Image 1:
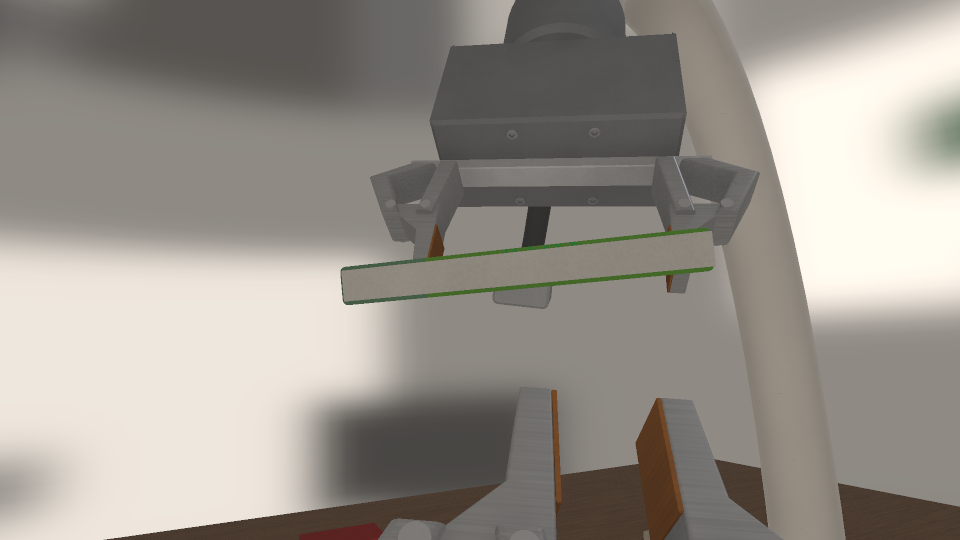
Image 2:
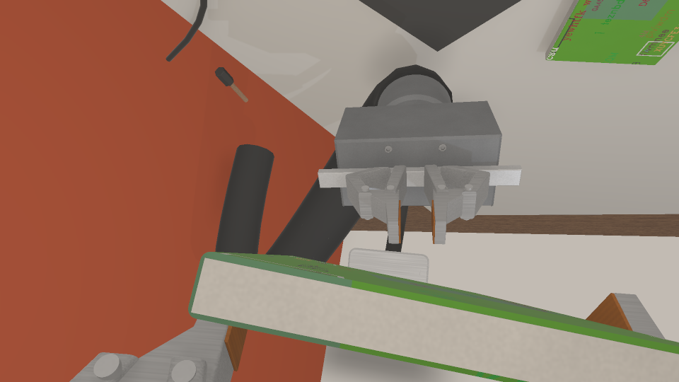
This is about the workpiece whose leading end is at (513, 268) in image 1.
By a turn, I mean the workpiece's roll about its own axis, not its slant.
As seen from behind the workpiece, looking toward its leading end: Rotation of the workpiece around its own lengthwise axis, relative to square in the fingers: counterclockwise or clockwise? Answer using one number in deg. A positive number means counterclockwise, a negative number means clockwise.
-7
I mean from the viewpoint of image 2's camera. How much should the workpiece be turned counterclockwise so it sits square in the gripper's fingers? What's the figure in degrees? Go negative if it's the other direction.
7
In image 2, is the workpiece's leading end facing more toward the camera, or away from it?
away
